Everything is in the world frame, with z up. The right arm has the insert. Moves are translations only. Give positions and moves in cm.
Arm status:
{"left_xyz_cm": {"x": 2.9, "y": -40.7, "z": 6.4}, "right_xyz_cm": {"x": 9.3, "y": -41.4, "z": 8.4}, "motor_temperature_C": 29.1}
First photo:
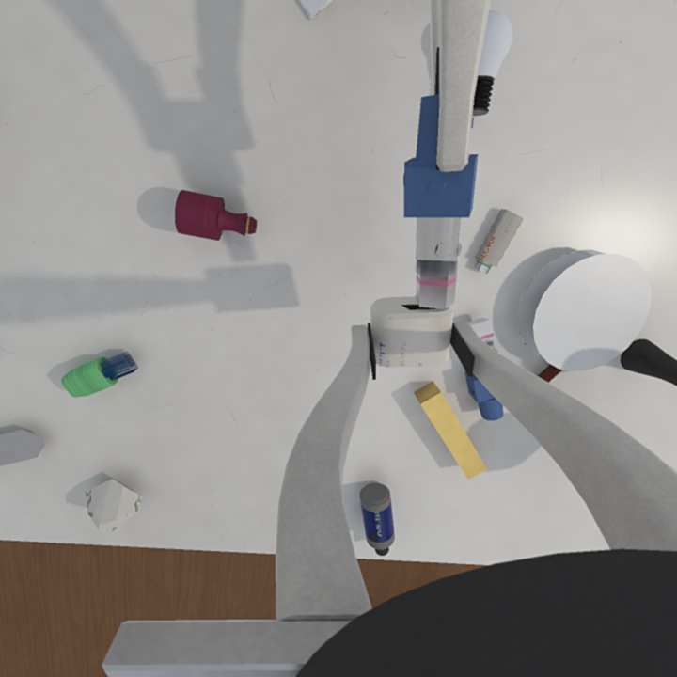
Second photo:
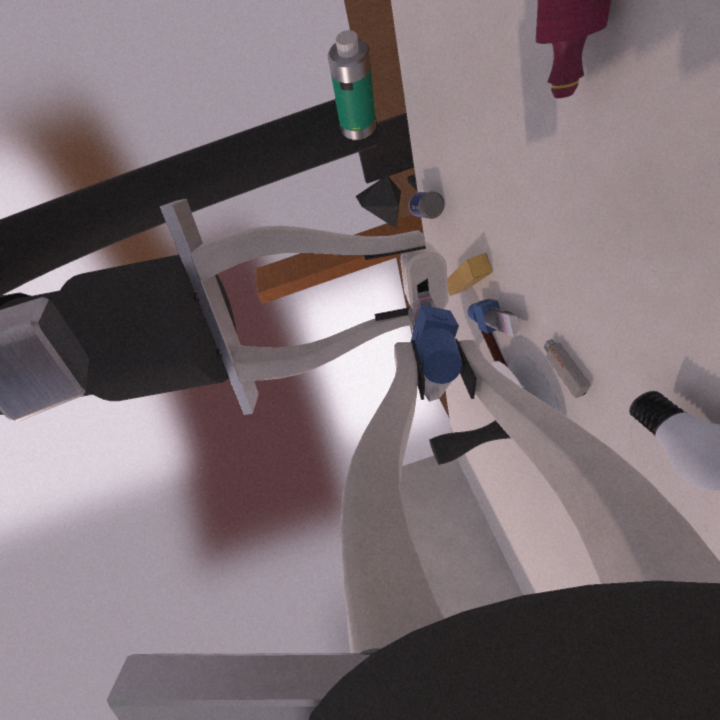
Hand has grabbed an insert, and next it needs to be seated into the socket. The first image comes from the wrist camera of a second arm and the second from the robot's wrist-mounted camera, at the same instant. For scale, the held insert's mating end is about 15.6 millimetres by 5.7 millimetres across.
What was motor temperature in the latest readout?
29.1 C
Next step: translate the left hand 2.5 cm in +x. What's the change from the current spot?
{"x": 2.5, "y": 0.0, "z": 0.0}
